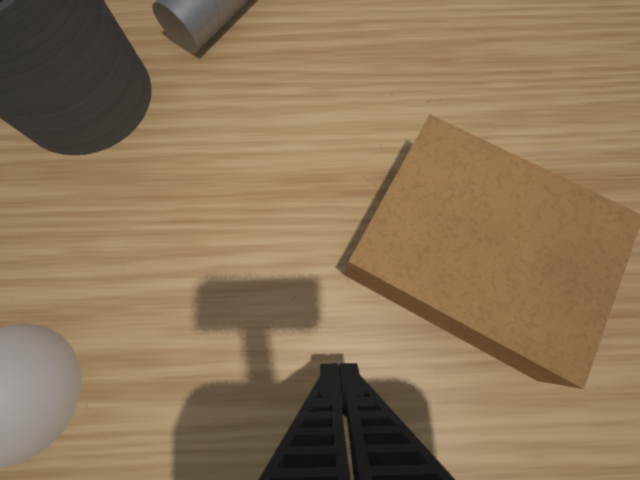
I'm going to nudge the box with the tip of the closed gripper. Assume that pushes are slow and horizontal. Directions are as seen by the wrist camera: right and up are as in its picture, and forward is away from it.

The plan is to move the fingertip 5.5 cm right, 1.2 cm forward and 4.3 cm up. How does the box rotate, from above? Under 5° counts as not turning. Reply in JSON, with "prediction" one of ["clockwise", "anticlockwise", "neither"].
{"prediction": "neither"}

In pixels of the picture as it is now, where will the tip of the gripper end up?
(448, 274)
